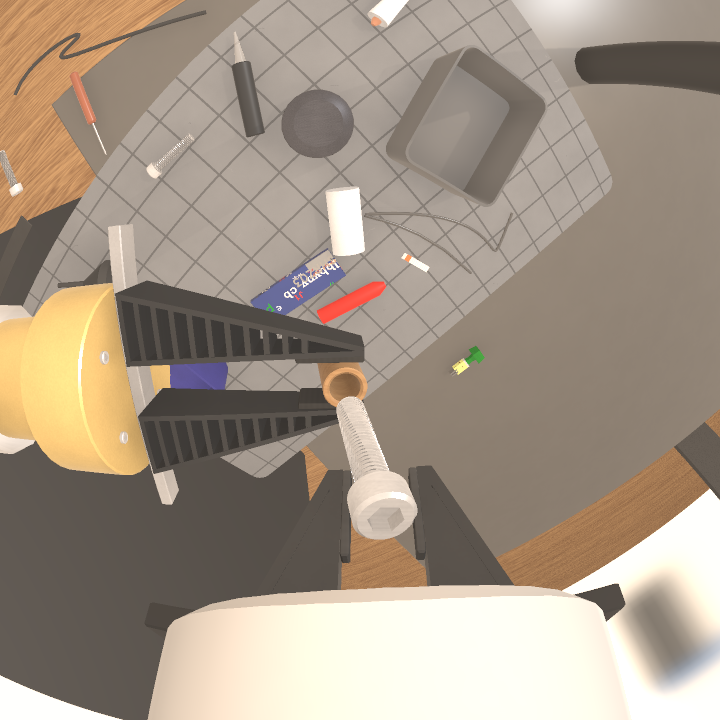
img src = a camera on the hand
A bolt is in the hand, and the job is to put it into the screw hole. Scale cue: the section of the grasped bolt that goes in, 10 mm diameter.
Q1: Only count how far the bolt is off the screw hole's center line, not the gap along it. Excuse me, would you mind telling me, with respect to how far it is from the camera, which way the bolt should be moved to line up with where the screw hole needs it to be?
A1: Nearer the camera

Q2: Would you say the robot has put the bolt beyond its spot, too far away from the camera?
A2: Yes
